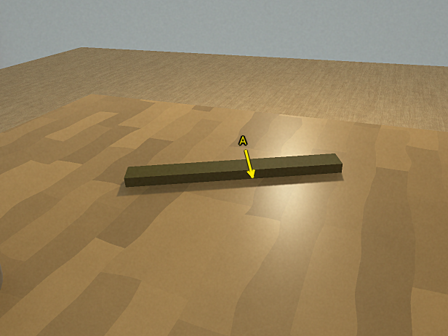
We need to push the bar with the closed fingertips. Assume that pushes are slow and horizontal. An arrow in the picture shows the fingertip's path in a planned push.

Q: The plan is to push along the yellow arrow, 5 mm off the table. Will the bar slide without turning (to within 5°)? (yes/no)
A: no
